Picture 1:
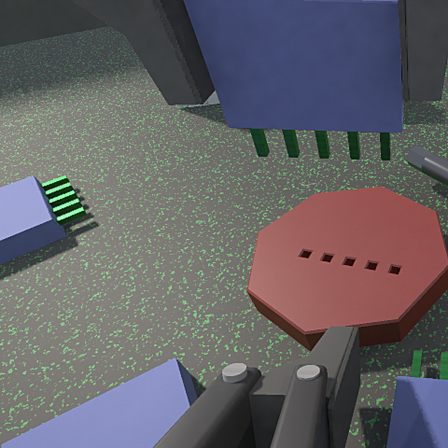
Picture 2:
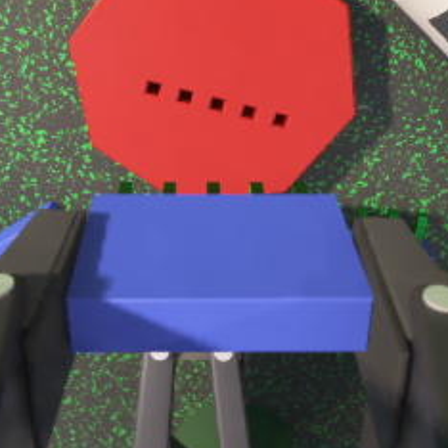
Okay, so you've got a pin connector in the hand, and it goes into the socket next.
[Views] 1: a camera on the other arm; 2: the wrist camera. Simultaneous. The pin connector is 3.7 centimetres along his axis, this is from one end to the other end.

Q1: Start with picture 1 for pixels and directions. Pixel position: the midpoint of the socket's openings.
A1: [349, 261]
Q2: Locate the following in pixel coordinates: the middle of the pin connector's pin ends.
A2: [325, 155]
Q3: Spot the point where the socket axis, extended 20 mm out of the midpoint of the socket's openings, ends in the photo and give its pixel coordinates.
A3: [338, 216]
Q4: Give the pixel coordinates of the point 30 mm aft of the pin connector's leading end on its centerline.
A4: [303, 32]
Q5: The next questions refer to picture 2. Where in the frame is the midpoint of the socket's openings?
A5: [217, 105]
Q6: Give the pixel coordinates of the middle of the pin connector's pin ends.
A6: [213, 187]
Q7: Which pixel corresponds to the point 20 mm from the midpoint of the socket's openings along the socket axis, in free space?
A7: [215, 140]
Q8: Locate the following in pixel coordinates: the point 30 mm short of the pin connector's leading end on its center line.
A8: [218, 291]
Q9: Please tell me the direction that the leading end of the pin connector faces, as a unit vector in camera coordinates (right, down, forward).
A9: [-0.03, -0.36, 0.93]
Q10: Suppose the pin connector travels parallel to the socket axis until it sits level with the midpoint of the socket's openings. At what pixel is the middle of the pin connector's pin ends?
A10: [217, 105]
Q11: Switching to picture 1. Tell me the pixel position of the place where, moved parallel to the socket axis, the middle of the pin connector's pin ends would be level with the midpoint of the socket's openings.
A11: [349, 261]
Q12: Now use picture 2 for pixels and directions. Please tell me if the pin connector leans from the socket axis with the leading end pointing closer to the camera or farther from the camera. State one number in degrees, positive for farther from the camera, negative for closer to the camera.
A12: -1
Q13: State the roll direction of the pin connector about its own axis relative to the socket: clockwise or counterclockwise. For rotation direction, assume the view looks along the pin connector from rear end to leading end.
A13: Counterclockwise
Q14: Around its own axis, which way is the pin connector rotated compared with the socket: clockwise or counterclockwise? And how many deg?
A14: Counterclockwise, 14 degrees
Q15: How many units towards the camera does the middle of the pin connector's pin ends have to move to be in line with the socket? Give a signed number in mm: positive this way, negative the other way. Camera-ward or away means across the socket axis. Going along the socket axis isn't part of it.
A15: -0.1
